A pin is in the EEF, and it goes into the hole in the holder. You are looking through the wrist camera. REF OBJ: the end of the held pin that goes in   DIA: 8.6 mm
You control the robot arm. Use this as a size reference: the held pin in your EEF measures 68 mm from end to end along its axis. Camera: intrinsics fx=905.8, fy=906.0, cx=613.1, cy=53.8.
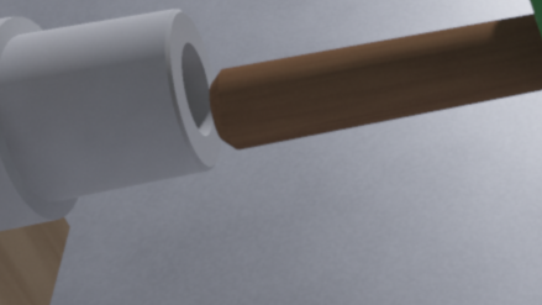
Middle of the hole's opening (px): [197, 89]
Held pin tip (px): [218, 111]
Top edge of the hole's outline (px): [188, 42]
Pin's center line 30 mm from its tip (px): [505, 57]
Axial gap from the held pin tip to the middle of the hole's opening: 4.2 mm
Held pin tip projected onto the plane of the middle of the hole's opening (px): [175, 119]

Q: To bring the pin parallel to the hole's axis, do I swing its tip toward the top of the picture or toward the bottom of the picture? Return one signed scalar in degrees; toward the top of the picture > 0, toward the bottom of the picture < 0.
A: 0

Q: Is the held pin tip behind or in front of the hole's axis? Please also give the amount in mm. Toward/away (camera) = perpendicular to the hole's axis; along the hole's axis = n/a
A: In front, 10.8 mm

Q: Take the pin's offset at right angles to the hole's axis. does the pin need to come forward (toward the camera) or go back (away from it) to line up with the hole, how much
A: back, 10.8 mm
